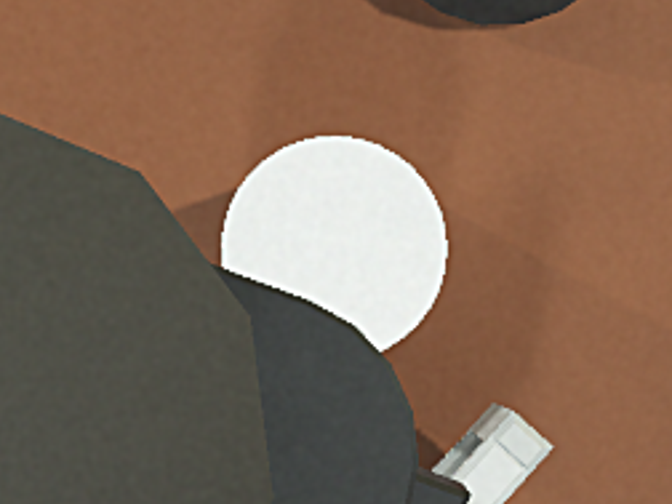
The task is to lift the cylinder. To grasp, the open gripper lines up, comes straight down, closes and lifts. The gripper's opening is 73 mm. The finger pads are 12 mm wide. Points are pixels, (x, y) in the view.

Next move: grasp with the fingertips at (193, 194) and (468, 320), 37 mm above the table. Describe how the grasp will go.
It's held firmly, and lifts cleanly.
